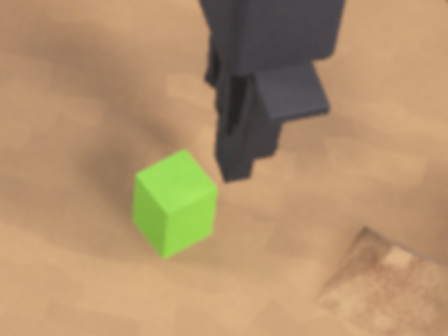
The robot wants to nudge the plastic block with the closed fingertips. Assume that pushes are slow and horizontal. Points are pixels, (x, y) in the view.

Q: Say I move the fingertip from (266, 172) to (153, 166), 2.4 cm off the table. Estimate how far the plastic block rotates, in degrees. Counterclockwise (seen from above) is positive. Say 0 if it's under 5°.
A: 43

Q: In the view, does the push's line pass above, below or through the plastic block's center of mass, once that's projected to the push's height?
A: Above it

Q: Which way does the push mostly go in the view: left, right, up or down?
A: left
